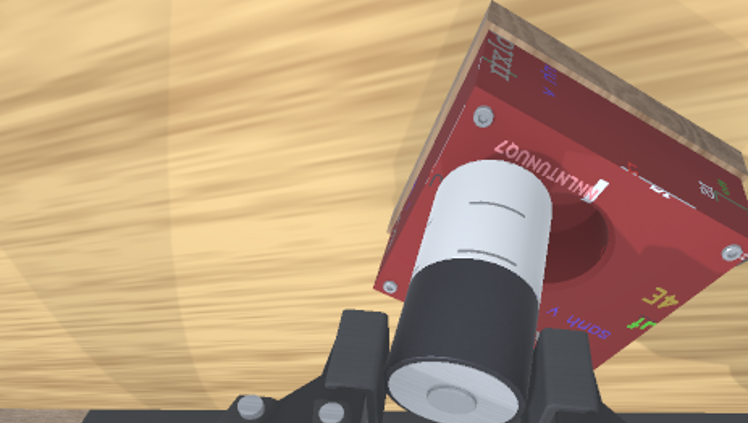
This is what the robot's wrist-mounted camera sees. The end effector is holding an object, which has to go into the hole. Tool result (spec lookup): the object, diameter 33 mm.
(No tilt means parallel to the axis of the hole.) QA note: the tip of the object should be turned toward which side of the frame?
Left
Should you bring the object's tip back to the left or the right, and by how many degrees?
The left, 3°
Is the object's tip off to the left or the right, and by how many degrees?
The right, 3°
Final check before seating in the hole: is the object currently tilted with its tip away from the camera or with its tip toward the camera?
It is tilted with its tip 6° toward the camera.
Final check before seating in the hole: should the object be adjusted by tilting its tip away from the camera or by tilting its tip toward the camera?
It should be adjusted by tilting its tip 6° away from the camera.
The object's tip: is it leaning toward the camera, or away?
toward
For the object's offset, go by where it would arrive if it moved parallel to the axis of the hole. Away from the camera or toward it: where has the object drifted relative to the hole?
Toward it
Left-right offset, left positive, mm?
18 mm
